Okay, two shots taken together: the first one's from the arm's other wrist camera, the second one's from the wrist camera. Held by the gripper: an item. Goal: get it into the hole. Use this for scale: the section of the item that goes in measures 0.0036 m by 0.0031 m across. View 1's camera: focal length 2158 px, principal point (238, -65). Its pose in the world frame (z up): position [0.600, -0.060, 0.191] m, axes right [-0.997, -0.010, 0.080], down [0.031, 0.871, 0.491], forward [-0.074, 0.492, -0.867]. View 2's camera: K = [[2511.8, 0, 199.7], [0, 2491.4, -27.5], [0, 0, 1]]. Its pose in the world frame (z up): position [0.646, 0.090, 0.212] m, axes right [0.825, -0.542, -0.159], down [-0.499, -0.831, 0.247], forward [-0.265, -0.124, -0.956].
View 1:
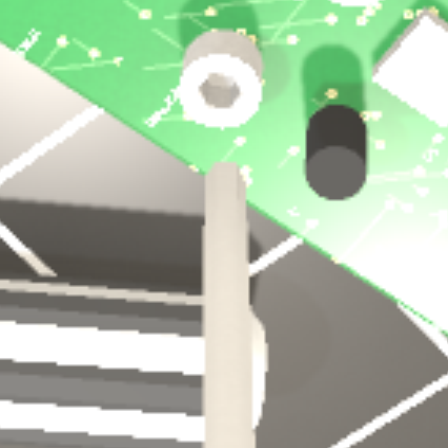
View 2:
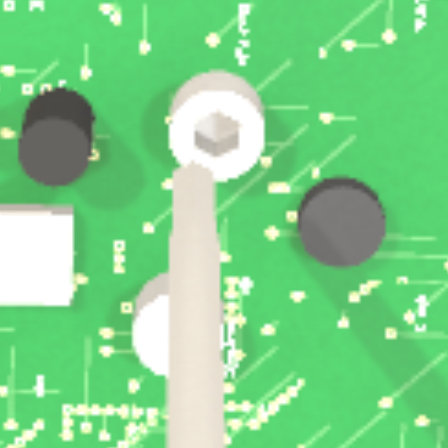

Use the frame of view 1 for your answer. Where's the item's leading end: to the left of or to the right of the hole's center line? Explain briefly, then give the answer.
Leading end at (224, 177), hole at (219, 91)
Gap along the axis ≈ 12.8 mm
Pushed straight in, it lands at (232, 107)
Its miss has a component of 14.2 px to the right
Scale that way ≈ 10.61 px/mm
Offset = 14.2 / 10.61 = 1.3 mm
=> right
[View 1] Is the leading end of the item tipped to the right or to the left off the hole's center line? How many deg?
left, 3°
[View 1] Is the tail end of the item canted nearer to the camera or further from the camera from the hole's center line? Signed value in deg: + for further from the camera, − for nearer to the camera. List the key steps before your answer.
If it were straight, the item would be seen about 31° from end-on
It's seen about 25° from end-on
Its tail end leans 31 - 25 = 6° nearer to the camera, so its leading end points further from the camera
=> -6
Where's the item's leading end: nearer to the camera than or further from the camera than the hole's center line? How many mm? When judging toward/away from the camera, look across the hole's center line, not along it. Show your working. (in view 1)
View 1: leading end at (224, 177), hole at (219, 91)
View 2: leading end at (193, 180), hole at (217, 135)
Let g be the gap along the axis, d the offset away from view 1's camera, and s the offset to the right in view 1
s ≈ 1.3 mm
In view 1 it looks 7.4 mm out along the axis: 0.48 g + 0.88 d - 0.01 s = 7.4
In view 2 it looks 3.4 mm out along the axis: 0.32 g - 0.85 d + 0.43 s = 3.4
Solving: g = 12.8 mm, d = 1.5 mm
=> further, 1.5 mm
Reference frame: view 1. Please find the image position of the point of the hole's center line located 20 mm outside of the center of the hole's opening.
(206, 203)
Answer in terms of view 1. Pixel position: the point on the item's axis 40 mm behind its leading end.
(228, 412)
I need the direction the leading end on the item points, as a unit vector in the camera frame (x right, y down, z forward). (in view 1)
[-0.01, -0.31, 0.95]
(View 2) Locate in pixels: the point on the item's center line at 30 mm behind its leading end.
(195, 386)
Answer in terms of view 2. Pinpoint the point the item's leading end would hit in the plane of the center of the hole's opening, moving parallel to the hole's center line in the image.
(193, 127)
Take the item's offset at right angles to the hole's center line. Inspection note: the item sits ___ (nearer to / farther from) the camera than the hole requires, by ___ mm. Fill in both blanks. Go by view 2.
Nearer to, 0.7 mm
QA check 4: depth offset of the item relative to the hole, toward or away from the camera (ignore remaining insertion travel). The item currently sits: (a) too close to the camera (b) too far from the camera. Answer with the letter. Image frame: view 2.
a
